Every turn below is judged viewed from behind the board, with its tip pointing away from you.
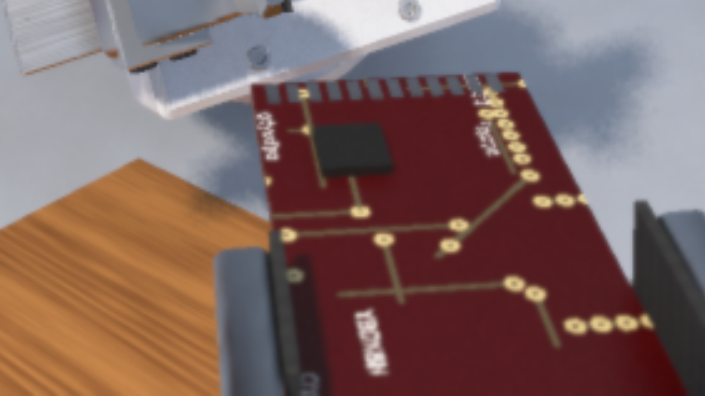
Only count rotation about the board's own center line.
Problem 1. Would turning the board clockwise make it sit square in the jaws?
No

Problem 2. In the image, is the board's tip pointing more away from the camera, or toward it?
Away
